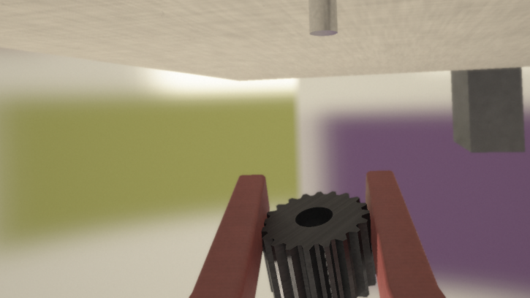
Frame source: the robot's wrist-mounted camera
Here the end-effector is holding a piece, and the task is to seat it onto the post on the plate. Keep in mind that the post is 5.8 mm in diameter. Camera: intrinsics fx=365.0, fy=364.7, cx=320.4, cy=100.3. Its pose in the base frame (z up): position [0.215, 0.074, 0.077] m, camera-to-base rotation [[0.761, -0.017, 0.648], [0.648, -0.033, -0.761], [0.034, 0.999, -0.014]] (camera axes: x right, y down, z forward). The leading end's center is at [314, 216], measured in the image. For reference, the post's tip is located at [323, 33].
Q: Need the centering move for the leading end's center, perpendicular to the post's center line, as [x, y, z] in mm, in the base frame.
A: [2.2, 2.4, 0.0]
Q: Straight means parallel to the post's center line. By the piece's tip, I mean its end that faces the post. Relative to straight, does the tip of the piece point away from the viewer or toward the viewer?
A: toward
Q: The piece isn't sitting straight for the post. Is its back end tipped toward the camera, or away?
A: Away
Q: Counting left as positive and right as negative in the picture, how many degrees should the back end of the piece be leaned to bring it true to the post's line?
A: 7°
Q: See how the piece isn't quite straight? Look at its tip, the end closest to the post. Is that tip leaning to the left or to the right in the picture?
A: Left
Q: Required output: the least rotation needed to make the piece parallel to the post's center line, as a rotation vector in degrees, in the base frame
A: [-5, -13, 0]
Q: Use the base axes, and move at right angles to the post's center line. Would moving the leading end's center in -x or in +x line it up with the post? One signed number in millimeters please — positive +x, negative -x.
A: +2.2
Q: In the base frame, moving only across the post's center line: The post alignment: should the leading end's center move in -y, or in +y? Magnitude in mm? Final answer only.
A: 2.4 mm +y
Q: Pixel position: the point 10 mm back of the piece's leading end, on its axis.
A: [321, 260]
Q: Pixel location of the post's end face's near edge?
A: [323, 30]
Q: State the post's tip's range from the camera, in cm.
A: 7.5 cm
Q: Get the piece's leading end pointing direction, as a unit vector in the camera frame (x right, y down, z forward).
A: [-0.15, -0.97, -0.19]
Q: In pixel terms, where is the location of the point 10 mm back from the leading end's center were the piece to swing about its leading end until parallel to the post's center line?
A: [315, 266]
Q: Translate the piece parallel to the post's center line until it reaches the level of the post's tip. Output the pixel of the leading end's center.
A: [307, 34]
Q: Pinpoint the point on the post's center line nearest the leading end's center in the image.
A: [330, 216]
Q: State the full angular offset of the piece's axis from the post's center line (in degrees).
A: 14
